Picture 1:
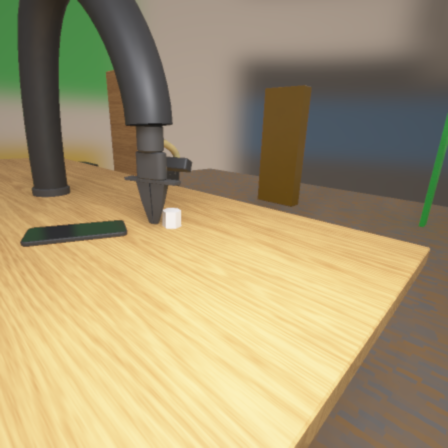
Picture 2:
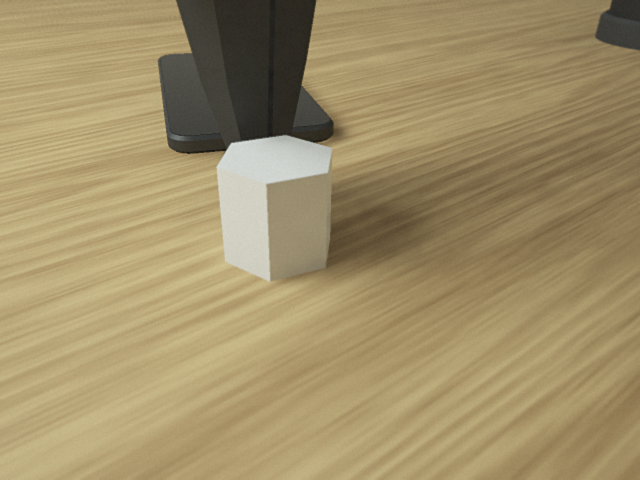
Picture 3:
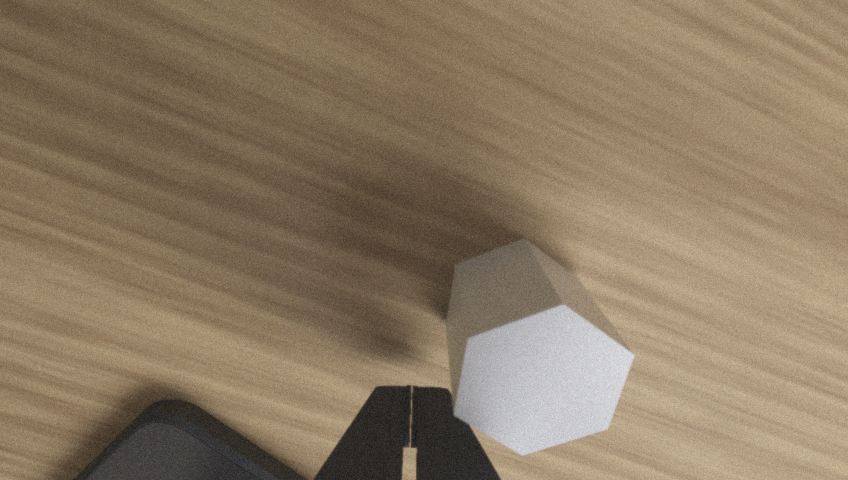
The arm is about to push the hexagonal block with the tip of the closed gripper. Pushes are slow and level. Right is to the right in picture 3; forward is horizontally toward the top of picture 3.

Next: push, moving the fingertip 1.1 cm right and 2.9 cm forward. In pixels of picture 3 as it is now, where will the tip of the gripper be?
[457, 295]

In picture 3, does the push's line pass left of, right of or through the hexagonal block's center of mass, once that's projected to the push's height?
Left of it

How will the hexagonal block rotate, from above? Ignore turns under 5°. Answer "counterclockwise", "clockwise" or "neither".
clockwise

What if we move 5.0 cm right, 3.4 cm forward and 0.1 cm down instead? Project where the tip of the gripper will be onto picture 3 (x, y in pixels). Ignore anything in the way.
[623, 273]
